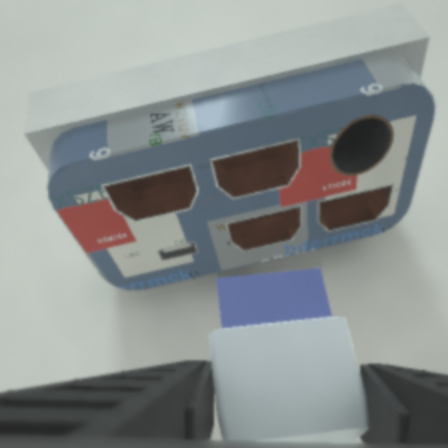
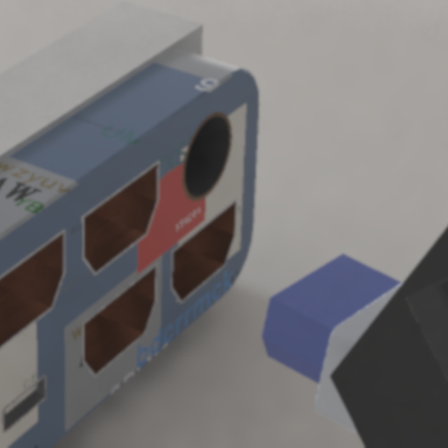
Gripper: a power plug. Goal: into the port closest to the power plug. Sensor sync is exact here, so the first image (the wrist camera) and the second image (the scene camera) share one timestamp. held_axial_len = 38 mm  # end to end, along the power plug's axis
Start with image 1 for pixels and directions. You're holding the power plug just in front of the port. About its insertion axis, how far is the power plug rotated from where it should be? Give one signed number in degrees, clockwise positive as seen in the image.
+7°
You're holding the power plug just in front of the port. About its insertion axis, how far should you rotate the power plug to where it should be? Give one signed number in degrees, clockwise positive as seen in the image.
-7°
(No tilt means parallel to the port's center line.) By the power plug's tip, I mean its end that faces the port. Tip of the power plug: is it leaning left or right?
Right.
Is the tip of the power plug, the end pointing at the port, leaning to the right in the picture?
Yes
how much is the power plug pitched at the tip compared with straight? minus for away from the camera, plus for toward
+4°
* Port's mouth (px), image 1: x=258, y=171
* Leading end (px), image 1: x=267, y=289
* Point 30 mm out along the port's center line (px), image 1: x=281, y=247
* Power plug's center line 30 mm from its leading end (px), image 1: x=288, y=409
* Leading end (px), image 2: x=299, y=306
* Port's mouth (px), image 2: x=121, y=221
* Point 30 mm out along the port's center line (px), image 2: x=256, y=271
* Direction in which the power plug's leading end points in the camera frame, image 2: [-0.79, -0.35, 0.51]
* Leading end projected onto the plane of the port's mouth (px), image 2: x=102, y=232
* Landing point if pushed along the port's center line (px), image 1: x=236, y=174
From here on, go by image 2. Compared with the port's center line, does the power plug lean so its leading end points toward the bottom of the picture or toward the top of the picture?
Up
